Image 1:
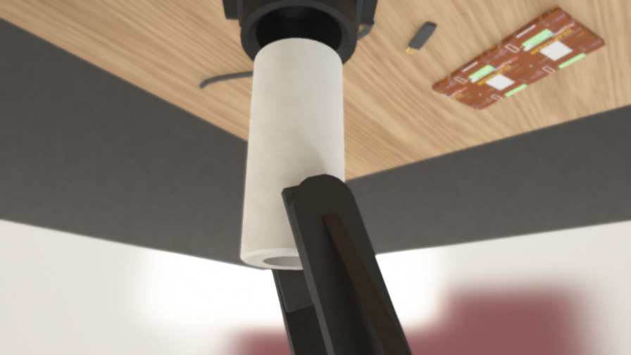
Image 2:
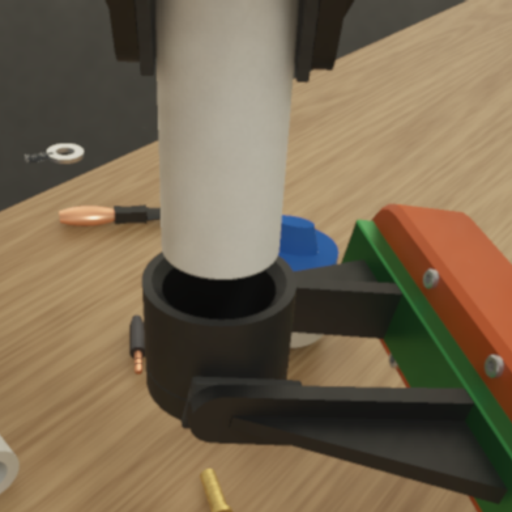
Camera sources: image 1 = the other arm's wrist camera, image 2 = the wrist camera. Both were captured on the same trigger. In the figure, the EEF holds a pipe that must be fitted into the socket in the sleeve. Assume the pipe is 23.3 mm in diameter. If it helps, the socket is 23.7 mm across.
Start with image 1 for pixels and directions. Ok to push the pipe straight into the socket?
Yes. It's lined up and straight, so push it straight in.
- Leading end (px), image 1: [298, 67]
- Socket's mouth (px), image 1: [298, 43]
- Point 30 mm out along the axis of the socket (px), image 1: [296, 142]
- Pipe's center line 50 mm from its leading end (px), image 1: [293, 255]
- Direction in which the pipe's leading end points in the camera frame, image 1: [0.01, -0.93, 0.36]
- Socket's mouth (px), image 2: [219, 278]
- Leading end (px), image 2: [220, 245]
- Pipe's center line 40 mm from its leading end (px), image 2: [226, 40]
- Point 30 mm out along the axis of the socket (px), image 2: [223, 141]
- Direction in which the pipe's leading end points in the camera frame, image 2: [-0.05, 0.79, 0.61]
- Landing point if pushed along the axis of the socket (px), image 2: [219, 278]
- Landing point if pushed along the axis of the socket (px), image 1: [298, 43]
